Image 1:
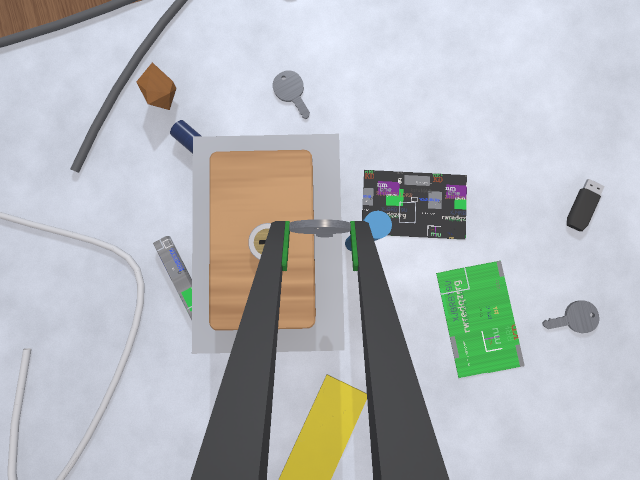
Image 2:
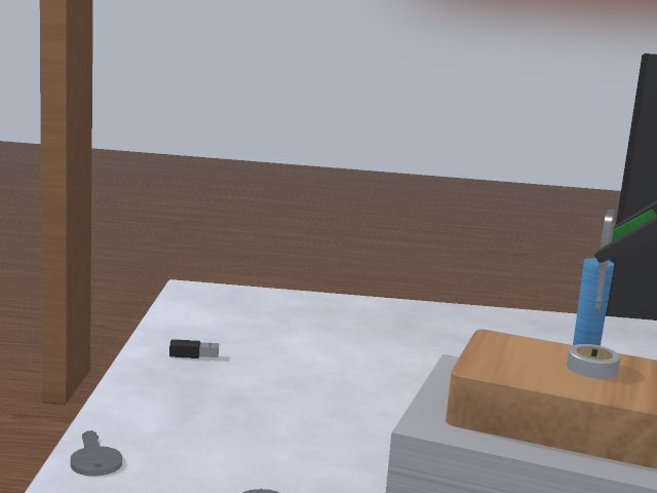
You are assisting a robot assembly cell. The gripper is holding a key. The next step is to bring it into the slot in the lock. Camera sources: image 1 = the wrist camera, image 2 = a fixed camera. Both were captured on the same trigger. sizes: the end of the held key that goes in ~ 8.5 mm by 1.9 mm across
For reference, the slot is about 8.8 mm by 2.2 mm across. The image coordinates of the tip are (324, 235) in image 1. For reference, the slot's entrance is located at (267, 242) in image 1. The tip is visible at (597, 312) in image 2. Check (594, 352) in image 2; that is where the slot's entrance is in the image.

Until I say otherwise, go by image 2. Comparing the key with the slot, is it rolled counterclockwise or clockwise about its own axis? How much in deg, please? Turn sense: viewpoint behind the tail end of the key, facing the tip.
Clockwise, 1°

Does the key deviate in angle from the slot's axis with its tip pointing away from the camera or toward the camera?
Away

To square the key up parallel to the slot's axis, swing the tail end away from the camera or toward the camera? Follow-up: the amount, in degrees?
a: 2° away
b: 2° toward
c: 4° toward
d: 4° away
d

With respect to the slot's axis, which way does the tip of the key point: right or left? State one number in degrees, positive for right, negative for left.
1

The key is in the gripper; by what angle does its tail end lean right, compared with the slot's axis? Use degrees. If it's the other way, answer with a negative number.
-1

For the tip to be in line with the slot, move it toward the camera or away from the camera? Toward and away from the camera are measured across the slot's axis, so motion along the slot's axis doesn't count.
Toward

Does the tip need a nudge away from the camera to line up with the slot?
No

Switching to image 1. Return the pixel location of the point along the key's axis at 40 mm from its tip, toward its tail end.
(318, 224)

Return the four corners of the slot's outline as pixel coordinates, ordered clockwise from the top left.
(259, 240), (275, 239), (275, 243), (259, 244)

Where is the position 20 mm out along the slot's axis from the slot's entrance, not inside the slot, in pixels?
(261, 239)

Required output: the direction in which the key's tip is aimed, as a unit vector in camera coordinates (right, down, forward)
[0.07, 0.10, 0.99]

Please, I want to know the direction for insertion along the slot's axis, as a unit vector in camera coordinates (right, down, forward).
[0.00, 0.08, 1.00]

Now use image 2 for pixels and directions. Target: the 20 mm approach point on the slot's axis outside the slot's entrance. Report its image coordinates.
(601, 305)

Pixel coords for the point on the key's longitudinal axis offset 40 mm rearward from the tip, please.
(608, 223)

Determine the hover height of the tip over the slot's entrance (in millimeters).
7.6 mm

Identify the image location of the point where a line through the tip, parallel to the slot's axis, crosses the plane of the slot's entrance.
(594, 328)

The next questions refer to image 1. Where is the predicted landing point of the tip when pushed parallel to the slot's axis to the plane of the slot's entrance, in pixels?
(324, 236)

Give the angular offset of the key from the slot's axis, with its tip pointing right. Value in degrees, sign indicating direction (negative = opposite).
4

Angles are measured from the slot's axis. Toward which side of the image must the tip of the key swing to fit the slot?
Left

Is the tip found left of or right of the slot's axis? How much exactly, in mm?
Right, 30.1 mm

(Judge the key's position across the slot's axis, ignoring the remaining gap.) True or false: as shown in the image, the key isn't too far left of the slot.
True
